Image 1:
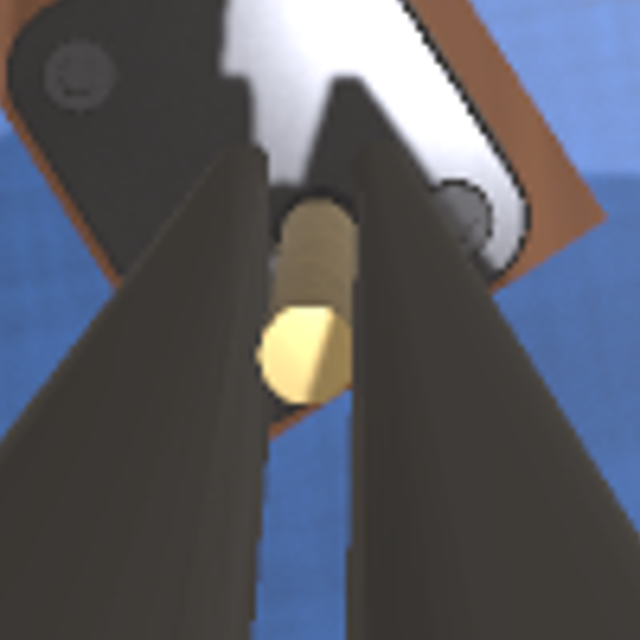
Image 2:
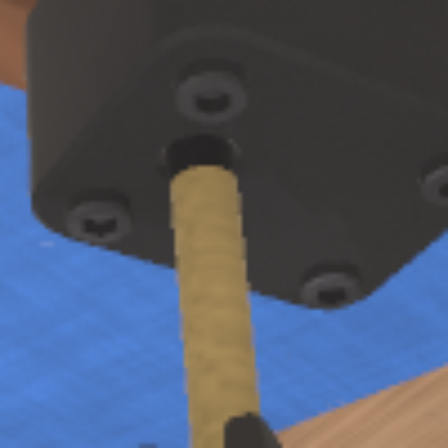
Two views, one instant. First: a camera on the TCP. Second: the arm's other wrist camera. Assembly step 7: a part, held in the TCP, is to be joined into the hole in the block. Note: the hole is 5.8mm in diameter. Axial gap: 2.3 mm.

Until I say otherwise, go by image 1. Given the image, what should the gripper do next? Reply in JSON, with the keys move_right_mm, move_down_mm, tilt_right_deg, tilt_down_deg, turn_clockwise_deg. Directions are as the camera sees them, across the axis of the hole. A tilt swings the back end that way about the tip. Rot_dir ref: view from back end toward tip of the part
{"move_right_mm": 0.1, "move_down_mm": 0.1, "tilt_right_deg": 0, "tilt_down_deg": 0, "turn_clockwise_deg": 0}
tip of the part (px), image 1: (318, 237)
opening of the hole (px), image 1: (320, 234)
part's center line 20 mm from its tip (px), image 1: (314, 288)
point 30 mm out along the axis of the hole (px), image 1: (313, 314)
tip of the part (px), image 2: (204, 186)
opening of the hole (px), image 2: (200, 162)
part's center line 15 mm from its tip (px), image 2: (219, 351)
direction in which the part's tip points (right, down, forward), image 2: [-0.09, -0.90, 0.42]
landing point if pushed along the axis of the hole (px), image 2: (201, 163)
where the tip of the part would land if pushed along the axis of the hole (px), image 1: (318, 232)
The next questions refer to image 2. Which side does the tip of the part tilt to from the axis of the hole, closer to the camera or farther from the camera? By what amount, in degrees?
0°
